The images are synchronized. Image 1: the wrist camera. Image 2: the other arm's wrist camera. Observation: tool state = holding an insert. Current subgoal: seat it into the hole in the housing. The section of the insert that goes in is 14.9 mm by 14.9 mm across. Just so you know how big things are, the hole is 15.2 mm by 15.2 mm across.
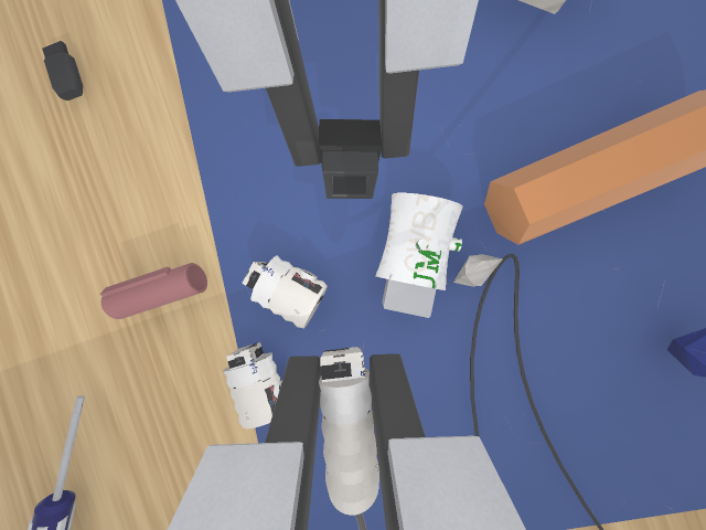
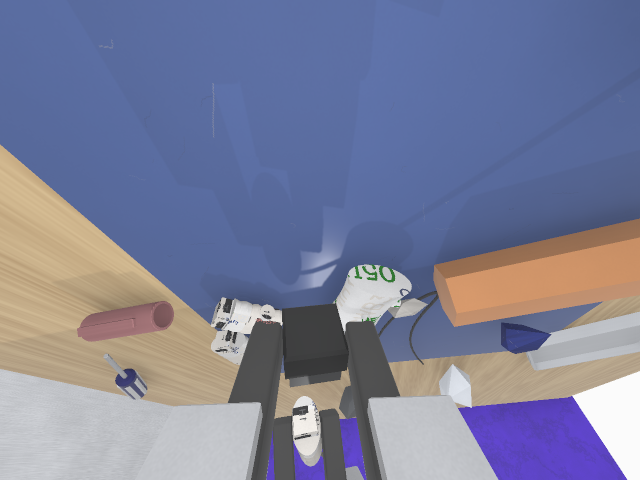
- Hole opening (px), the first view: [350, 187]
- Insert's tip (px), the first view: [341, 351]
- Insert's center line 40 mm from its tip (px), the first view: [352, 469]
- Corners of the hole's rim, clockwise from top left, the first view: [331, 177], [369, 177], [366, 195], [333, 195]
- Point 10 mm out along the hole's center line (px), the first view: [350, 208]
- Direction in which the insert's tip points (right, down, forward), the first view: [-0.10, -0.98, 0.16]
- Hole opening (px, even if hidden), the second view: [312, 359]
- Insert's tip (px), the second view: [304, 419]
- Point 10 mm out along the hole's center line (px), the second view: [311, 370]
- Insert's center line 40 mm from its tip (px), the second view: [309, 436]
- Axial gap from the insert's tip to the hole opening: 67.3 mm
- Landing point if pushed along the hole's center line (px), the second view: [303, 360]
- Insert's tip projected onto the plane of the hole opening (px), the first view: [341, 187]
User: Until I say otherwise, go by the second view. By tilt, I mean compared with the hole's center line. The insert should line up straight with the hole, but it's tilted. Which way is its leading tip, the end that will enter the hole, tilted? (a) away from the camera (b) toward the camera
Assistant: b
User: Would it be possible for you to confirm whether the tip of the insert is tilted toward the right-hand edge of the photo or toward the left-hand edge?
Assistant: It is tilted toward the left-hand edge.
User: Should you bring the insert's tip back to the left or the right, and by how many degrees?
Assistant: The right, 5°
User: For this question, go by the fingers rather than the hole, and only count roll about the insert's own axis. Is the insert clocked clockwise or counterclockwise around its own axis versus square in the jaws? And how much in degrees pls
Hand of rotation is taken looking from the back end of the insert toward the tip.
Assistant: 0°
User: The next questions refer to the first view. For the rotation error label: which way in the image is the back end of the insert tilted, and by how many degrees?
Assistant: Right, 5°
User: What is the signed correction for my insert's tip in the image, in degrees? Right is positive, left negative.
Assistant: 5°
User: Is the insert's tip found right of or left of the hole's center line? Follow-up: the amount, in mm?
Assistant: Left, 3.9 mm
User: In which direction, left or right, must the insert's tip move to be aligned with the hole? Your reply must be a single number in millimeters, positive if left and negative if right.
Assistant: -3.9
